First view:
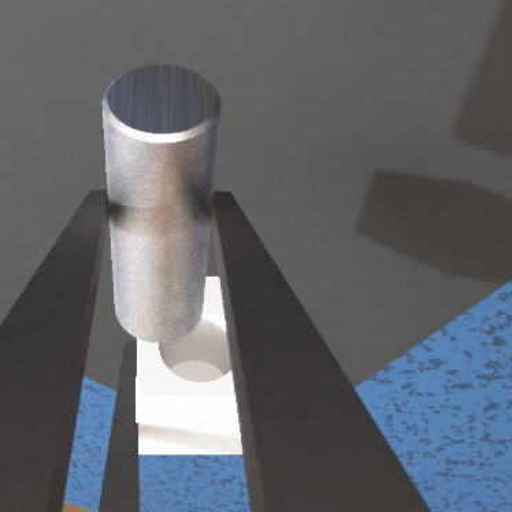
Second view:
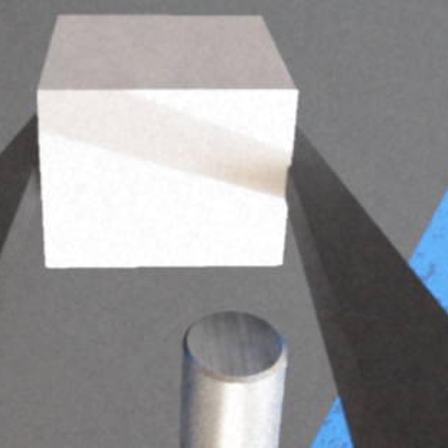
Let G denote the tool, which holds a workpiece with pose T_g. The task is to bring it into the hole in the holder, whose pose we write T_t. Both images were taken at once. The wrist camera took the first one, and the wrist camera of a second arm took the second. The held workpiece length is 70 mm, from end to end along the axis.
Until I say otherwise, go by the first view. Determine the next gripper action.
Shift the workpiece 1.2 cm right and 0.6 cm farther from the camera. Then slide it straight in.
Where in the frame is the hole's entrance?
[199, 345]
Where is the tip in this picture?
[159, 306]
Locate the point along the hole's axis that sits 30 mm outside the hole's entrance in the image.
[204, 284]
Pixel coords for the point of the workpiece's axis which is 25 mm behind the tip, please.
[159, 246]
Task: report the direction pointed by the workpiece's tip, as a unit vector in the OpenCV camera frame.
[-0.03, 0.70, 0.72]
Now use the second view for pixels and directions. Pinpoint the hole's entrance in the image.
[182, 219]
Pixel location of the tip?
[234, 342]
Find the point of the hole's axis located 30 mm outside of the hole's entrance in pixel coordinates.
[178, 333]
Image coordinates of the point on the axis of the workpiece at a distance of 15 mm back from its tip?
[231, 394]
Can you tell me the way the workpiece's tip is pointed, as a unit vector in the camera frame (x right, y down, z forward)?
[0.02, -0.92, -0.40]
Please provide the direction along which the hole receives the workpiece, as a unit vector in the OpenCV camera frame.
[0.02, -0.92, -0.40]
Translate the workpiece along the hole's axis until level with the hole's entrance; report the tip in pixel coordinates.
[242, 234]
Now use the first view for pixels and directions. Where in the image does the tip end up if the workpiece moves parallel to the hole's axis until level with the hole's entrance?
[158, 362]
